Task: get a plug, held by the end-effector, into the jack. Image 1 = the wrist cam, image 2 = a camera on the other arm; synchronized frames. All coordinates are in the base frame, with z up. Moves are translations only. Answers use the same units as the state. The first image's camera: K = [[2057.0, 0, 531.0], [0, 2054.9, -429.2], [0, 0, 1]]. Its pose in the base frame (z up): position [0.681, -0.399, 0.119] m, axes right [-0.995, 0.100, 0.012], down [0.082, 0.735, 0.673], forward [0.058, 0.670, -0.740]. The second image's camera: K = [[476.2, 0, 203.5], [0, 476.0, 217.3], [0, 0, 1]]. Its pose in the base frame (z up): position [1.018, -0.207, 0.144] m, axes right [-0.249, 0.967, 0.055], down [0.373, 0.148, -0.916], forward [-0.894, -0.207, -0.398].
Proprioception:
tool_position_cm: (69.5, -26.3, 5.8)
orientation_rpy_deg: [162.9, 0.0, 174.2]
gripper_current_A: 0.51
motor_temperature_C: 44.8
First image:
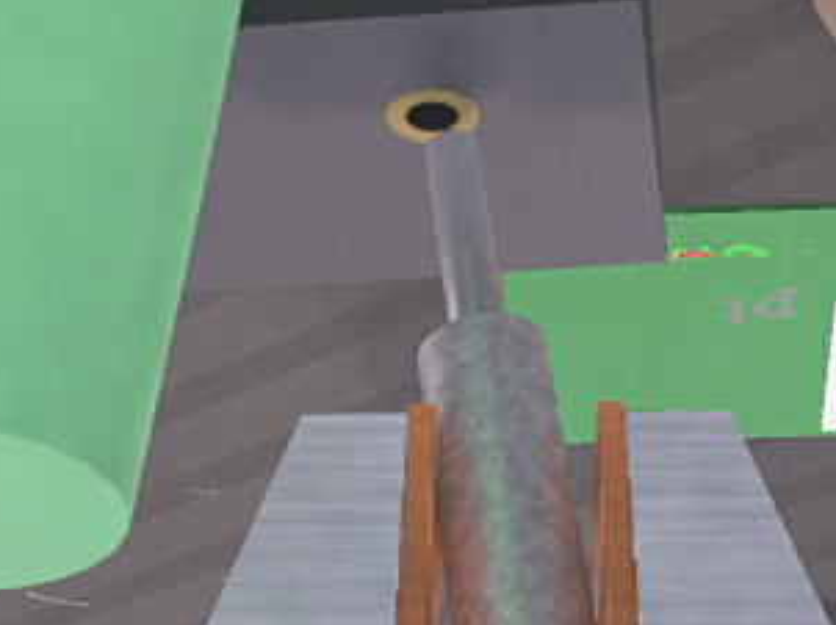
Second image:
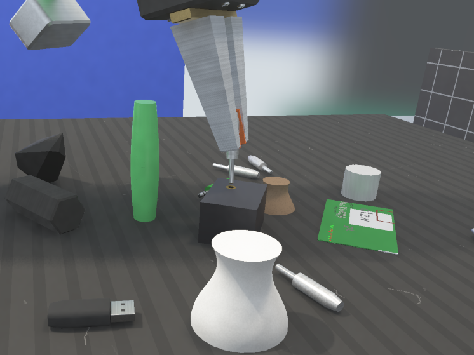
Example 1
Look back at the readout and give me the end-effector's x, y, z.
(69.5, -26.3, 5.8)

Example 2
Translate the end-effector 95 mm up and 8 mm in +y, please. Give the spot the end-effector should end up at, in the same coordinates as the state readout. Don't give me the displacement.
(69.5, -25.5, 15.3)

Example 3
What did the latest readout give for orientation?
[162.9, 0.0, 174.2]
